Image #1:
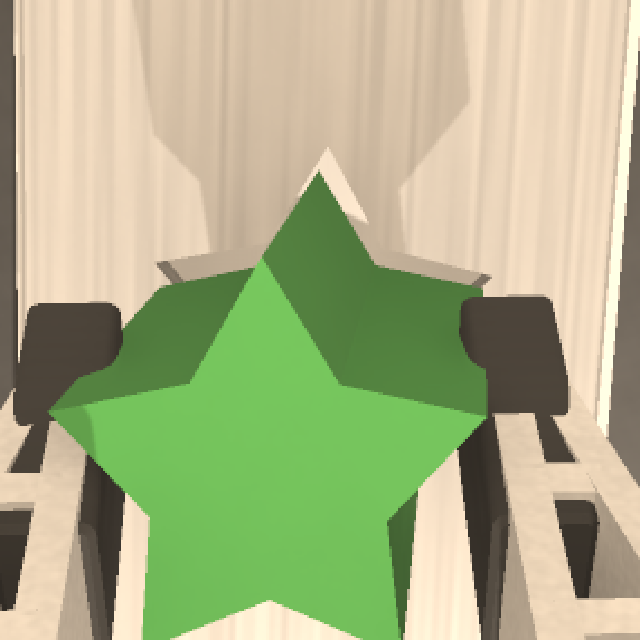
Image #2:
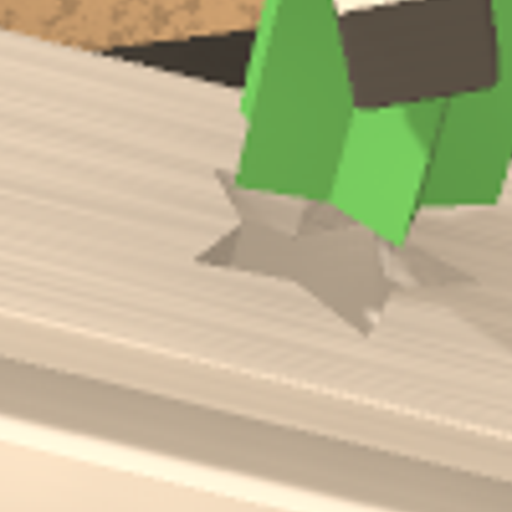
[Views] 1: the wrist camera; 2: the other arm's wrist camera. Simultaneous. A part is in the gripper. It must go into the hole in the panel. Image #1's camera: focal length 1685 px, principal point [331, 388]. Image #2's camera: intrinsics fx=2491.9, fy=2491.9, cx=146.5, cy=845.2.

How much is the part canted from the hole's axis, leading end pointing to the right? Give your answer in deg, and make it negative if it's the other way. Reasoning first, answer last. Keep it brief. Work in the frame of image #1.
Leading end at [321, 338]
30 mm back along its center line: [283, 439]
If it were straight, that would be at [309, 434]
The difference has a component of 26.6 px to the left
At about 14.53 px/mm, that's 26.6 / 14.53 = 1.8 mm
Its rear end leans asin(1.8 / 30) = 3° that way, so its leading end points to the right
Answer: 3

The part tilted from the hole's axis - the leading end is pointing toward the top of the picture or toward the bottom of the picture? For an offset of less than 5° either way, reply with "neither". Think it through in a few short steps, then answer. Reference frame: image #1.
Leading end at [321, 338]
30 mm back along its center line: [283, 439]
If it were straight, that would be at [309, 434]
The difference has a component of 5.2 px toward the bottom of the picture
At about 13.94 px/mm, that's 5.2 / 13.94 = 0.4 mm
Its rear end leans asin(0.4 / 30) = 1° that way, so its leading end points toward the top of the picture
Answer: neither

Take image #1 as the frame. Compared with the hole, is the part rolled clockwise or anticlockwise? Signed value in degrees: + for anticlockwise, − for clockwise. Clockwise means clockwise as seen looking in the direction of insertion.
3

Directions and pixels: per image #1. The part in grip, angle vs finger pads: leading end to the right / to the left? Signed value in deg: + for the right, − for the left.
6

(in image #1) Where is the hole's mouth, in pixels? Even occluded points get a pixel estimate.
[321, 323]

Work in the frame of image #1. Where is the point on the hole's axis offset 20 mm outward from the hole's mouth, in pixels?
[315, 376]

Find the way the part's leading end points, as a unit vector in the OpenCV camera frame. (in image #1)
[0.08, -0.26, 0.96]

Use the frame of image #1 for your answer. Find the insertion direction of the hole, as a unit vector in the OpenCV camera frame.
[0.02, -0.25, 0.97]

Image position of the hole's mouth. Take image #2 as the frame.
[327, 244]

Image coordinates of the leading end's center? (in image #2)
[353, 172]

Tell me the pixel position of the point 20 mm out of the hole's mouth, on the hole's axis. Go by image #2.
[381, 62]

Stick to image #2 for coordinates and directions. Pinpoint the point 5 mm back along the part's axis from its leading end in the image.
[366, 125]

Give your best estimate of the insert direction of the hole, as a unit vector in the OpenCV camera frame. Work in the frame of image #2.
[-0.21, 0.69, 0.69]

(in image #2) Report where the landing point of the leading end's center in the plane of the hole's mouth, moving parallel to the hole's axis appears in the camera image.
[331, 246]

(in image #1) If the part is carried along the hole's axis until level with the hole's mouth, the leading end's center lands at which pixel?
[323, 318]
